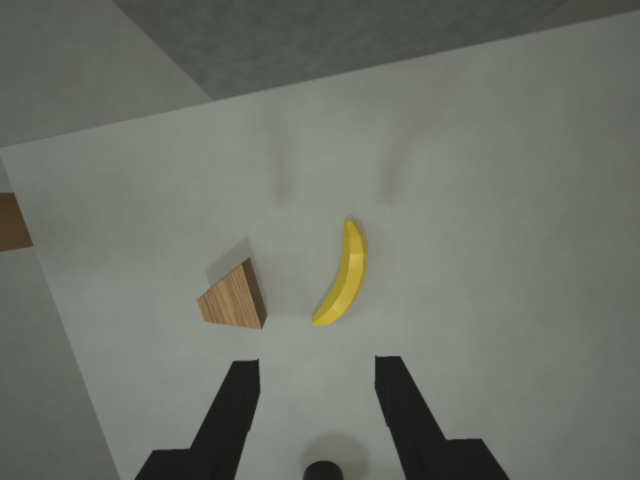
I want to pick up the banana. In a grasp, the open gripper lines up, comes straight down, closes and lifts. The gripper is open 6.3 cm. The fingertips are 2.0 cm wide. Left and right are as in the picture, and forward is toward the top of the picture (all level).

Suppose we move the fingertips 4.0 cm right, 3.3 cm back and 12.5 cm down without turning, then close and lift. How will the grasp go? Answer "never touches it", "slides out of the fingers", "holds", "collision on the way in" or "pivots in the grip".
collision on the way in
